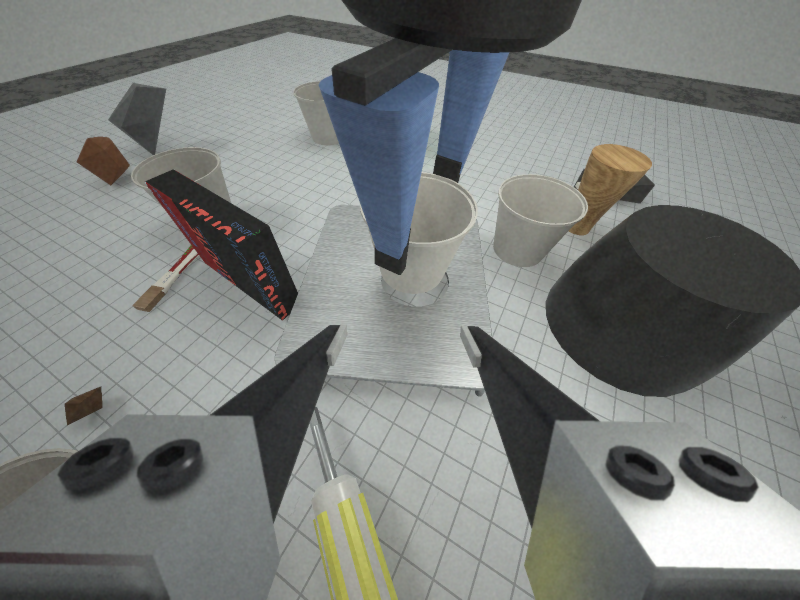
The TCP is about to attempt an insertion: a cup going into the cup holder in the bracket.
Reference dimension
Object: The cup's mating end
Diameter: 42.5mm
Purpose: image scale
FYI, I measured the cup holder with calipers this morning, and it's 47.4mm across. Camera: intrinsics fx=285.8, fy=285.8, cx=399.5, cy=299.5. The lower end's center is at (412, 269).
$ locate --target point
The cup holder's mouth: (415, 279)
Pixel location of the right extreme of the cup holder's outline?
(448, 281)

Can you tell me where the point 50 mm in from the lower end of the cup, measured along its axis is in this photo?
(418, 206)

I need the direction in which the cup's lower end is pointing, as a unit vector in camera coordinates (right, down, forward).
[-0.04, 0.59, 0.81]

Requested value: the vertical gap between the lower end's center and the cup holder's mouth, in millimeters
9 mm

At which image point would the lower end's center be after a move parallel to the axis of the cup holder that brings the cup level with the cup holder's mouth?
(411, 277)

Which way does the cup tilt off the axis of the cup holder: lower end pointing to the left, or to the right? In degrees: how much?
Left, 1°

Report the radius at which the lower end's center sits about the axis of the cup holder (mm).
3 mm
